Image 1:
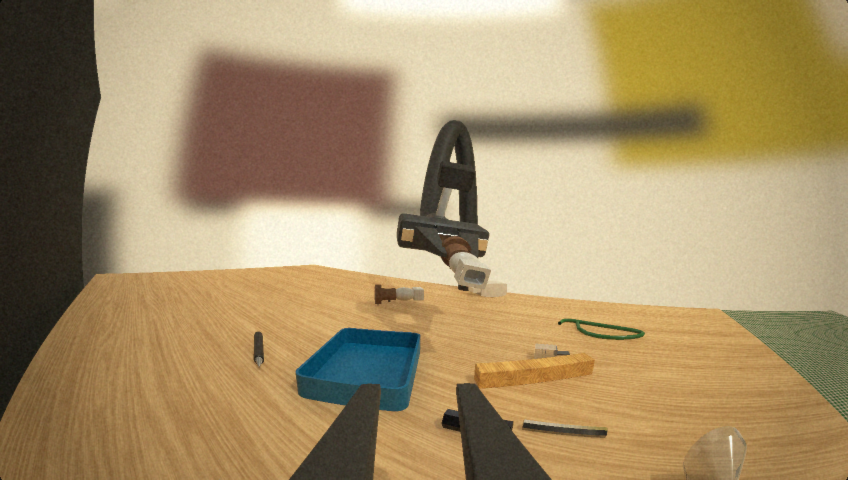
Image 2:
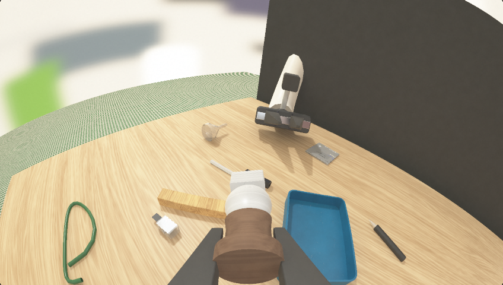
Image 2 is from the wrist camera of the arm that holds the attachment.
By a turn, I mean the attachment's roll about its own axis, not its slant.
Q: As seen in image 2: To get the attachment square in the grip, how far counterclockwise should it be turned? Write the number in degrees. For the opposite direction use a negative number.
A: -5
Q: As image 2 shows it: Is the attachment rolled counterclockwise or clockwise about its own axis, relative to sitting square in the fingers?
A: counterclockwise
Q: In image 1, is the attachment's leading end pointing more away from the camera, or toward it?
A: toward
